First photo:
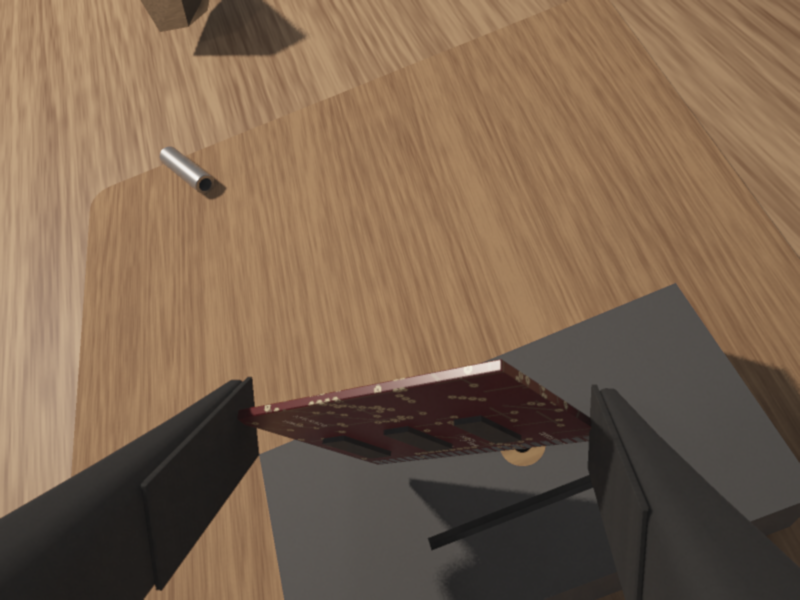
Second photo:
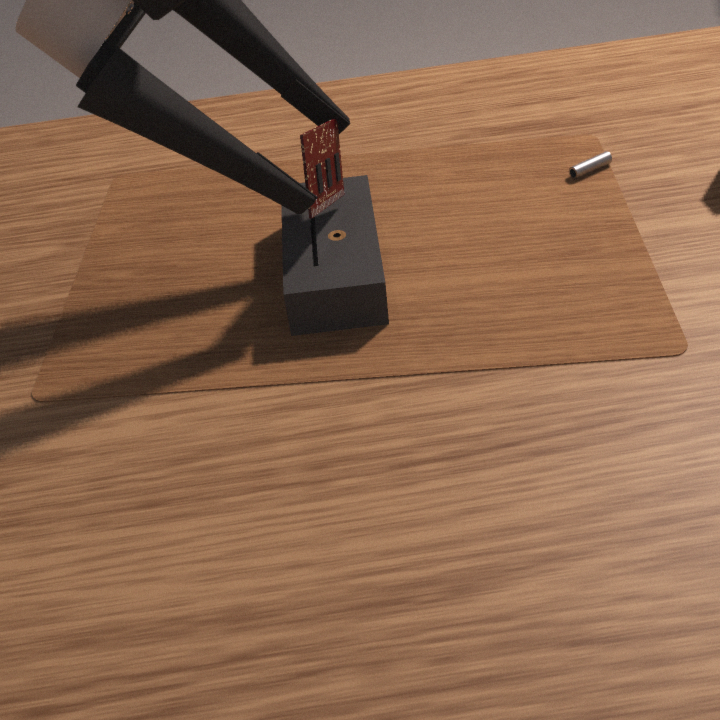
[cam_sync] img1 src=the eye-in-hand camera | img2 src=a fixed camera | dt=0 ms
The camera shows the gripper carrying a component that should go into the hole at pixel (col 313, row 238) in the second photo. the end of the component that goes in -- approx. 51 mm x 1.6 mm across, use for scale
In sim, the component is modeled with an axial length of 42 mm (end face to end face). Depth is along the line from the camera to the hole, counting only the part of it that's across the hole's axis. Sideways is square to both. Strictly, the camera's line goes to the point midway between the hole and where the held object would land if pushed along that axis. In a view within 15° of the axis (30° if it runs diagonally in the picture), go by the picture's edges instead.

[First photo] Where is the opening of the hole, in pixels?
[546, 498]

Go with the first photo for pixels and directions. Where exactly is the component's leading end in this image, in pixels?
[482, 449]

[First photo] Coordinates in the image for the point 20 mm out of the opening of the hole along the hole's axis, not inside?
[535, 471]

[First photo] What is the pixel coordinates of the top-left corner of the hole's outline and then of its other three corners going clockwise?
[427, 538], [662, 445], [669, 458], [431, 550]

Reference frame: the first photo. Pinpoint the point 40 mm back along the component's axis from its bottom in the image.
[357, 397]

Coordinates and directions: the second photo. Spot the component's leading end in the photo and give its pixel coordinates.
[327, 206]

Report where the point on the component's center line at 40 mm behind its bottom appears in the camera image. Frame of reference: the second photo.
[319, 130]

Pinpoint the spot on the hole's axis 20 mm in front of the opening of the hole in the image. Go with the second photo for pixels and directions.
[309, 206]

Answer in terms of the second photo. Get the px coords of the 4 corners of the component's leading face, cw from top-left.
[309, 218], [341, 195], [344, 195], [312, 218]

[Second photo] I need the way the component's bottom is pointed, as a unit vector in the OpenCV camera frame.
[0.09, 0.92, 0.39]

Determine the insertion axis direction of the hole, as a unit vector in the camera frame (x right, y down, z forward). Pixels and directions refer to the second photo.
[0.09, 0.74, 0.67]

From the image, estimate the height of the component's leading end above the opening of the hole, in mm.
14.1 mm

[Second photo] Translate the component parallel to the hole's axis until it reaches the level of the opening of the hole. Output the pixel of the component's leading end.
[330, 228]

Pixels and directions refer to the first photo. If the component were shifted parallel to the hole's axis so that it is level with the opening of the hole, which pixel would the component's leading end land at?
[493, 469]

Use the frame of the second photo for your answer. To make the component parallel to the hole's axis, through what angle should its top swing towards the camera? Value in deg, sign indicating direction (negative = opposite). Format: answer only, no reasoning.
19

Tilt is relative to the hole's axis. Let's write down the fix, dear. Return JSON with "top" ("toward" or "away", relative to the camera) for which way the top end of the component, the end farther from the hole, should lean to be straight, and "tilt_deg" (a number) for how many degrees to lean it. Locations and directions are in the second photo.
{"top": "toward", "tilt_deg": 19}

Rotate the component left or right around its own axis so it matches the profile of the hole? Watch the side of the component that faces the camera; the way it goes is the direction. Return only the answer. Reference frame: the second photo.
Right

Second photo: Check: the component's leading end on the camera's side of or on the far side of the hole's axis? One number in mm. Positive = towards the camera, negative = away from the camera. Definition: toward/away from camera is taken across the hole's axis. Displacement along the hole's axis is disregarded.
-7.5

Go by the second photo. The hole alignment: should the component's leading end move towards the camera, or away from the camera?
Towards

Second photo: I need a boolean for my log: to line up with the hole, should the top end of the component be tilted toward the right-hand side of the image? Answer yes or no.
no

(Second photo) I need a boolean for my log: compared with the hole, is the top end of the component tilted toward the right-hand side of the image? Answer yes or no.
yes

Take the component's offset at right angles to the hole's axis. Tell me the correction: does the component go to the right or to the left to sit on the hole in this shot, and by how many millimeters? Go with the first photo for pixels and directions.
To the right, 7.1 millimeters

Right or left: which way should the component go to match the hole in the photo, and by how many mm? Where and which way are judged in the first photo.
Right, 7.1 mm
